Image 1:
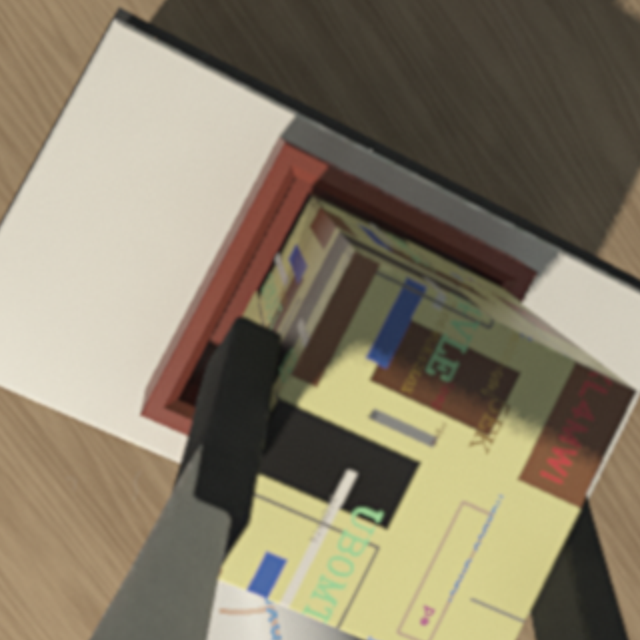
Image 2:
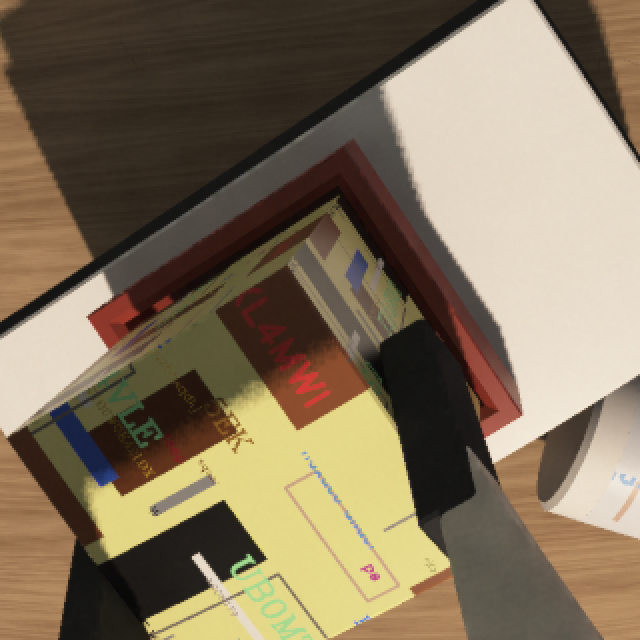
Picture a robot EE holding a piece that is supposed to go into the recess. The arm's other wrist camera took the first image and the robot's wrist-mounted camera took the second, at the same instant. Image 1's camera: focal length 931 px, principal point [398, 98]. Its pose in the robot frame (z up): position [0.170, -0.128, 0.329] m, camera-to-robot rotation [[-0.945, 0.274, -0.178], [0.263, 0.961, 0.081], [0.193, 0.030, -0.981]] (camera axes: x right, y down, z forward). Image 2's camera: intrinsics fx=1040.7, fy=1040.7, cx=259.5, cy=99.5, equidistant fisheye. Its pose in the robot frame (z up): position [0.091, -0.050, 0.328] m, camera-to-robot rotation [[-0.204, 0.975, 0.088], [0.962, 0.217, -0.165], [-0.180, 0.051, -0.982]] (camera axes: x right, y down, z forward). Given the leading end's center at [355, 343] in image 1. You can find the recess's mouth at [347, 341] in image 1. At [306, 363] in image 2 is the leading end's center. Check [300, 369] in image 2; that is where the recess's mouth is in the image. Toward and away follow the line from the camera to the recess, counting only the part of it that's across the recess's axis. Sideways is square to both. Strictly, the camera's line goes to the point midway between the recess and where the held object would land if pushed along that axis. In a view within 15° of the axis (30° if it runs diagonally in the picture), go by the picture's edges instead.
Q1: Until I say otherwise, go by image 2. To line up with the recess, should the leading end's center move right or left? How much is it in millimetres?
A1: 0.7 mm left

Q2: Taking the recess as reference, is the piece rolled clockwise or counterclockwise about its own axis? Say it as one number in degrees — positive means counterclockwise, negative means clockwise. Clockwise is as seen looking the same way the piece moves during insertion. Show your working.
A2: Across its leading end, its midline runs from [237, 261] to [374, 461]
Matched to the recess, that would run from [237, 261] to [374, 461]
So it's rolled about 0°
Final answer: 0

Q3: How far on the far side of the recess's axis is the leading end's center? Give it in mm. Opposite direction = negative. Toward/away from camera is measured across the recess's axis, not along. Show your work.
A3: Image 2: leading end at [306, 363], recess at [300, 369]
Image 1: leading end at [355, 343], recess at [347, 341]
Let g be the gap along the axis, d the offset away from image 2's camera, and s the offset to the right in image 2
s ≈ 0.7 mm
In image 2 it looks -1.6 mm out along the axis: 0.33 g + 0.94 d = -1.6
In image 1 it looks 1.3 mm out along the axis: 0.31 g - 0.34 d + 0.89 s = 1.3
Solving: g = 0.2 mm, d = -1.8 mm
Final answer: -1.8

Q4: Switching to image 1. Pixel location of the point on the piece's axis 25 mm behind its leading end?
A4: [375, 381]

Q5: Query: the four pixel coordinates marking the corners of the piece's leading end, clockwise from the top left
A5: [307, 191], [503, 289], [401, 491], [197, 400]

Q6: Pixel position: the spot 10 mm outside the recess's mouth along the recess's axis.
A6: [353, 355]

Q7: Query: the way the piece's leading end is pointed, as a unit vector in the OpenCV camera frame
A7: [-0.19, -0.03, 0.98]

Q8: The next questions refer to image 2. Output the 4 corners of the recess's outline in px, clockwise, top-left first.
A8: [121, 326], [337, 186], [485, 408], [265, 531]

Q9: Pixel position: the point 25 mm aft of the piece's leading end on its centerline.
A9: [286, 405]

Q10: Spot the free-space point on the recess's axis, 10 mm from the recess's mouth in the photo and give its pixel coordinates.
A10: [292, 385]

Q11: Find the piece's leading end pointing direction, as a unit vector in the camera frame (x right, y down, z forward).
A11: [0.18, -0.05, 0.98]

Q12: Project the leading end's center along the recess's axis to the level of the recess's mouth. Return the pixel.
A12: [306, 363]

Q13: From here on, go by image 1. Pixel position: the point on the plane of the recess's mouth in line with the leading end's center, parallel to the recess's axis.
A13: [355, 343]

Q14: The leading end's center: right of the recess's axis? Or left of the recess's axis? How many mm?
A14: 1.4 mm right
